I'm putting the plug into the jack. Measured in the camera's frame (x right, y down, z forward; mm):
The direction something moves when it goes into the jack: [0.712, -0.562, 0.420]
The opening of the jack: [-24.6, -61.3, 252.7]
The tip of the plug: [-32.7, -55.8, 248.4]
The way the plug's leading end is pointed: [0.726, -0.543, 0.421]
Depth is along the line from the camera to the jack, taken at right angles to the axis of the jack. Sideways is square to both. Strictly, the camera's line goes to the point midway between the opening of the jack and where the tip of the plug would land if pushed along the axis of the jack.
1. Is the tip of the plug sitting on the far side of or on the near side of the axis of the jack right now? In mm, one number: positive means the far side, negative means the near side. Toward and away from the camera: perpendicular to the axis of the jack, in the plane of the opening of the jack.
+0.4

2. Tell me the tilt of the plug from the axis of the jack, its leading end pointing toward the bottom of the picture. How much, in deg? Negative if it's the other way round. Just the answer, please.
+1

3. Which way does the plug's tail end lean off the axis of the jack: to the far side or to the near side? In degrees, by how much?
0°

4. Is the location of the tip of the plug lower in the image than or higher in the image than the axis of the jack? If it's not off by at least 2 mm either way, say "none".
none
